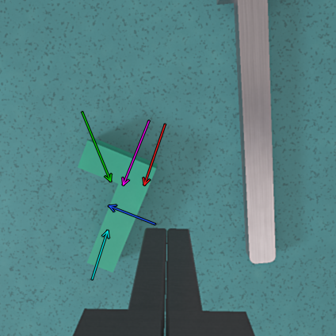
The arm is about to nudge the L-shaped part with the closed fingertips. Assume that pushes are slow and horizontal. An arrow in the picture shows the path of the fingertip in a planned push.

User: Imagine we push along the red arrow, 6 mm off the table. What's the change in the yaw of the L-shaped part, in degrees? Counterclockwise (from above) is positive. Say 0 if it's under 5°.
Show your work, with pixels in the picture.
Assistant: The push goes from [165, 124] to [144, 184].
In the picture, it goes mostly down.
The center of mass is at [118, 199].
The push's line passes right of the center of mass.
Pushing down, right of the center of mass, turns it clockwise.
Answer: -9
